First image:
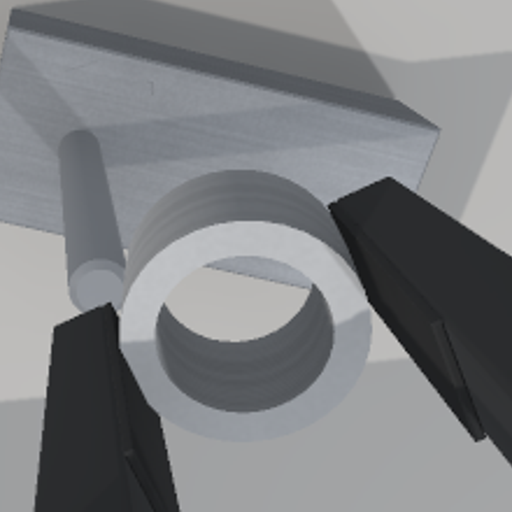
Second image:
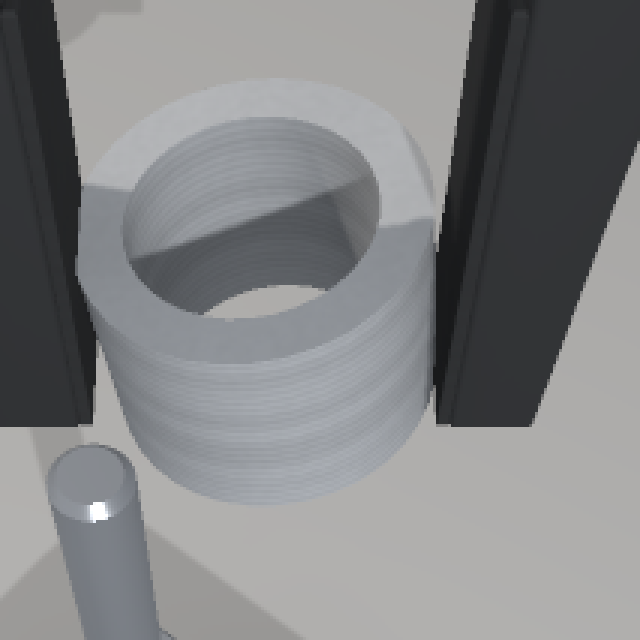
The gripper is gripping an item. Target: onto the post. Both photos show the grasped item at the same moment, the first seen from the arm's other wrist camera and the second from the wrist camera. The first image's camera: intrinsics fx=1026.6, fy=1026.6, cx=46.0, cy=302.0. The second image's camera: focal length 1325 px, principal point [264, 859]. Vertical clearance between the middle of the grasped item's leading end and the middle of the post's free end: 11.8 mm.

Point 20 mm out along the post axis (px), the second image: [53, 296]
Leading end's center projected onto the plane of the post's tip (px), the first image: [217, 235]
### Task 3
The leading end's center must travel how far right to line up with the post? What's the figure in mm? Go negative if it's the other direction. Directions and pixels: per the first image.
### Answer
-15.0
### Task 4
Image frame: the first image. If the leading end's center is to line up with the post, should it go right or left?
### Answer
Left
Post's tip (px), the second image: [90, 475]
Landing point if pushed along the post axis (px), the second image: [275, 471]
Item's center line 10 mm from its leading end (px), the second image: [259, 272]
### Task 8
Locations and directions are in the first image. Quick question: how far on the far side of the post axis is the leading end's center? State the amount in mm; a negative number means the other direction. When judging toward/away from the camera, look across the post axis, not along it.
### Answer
-2.5
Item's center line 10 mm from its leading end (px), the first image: [240, 314]
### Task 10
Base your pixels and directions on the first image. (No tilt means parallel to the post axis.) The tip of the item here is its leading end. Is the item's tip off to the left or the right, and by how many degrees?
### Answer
The right, 7°
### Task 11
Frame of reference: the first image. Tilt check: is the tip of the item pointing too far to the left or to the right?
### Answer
right
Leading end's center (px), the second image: [276, 374]
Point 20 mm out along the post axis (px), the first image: [111, 367]
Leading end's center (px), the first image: [234, 272]
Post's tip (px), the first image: [100, 291]
